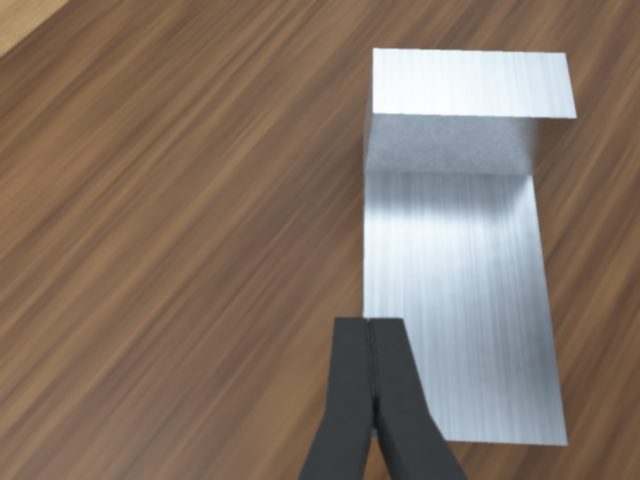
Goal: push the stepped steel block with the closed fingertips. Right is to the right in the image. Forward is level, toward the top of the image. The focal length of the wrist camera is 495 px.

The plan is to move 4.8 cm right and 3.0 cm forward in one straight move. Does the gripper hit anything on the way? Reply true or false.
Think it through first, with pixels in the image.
Path of the gripper's tip: [367, 333] to [541, 222]
Height above the table: 2.2 cm to 2.2 cm
Nothing is in the way.
Answer: false
